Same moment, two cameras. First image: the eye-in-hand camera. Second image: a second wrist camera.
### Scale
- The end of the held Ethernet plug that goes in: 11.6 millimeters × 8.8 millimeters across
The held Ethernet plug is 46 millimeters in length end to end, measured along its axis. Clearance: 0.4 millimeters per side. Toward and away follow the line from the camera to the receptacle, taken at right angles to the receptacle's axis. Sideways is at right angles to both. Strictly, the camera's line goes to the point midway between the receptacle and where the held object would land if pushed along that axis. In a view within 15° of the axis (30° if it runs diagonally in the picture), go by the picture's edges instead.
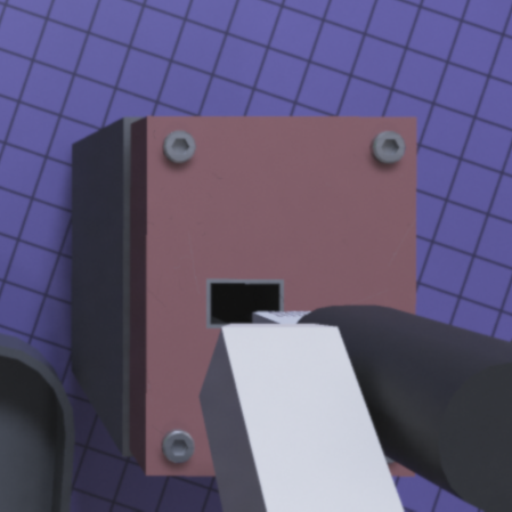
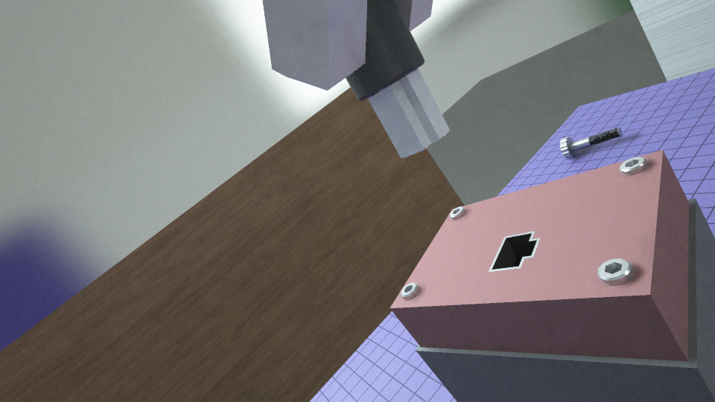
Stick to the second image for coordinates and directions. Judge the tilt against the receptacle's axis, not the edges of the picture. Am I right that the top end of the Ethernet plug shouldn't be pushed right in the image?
Yes
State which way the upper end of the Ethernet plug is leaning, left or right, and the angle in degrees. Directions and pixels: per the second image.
Right, 5 degrees
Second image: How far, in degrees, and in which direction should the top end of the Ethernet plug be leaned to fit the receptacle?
5° to the left
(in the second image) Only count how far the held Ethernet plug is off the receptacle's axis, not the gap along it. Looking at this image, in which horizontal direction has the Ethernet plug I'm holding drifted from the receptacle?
To the left.
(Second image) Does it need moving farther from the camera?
Yes.
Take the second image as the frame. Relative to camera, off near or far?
Near
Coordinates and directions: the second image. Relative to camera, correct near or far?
Far
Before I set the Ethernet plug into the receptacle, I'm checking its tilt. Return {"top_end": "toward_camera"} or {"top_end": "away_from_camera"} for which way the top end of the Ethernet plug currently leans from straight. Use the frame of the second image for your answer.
{"top_end": "away_from_camera"}
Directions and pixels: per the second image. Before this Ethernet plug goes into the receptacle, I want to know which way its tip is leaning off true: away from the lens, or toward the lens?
Toward the lens
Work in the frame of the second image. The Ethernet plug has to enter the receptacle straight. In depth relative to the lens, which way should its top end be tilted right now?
Toward the lens
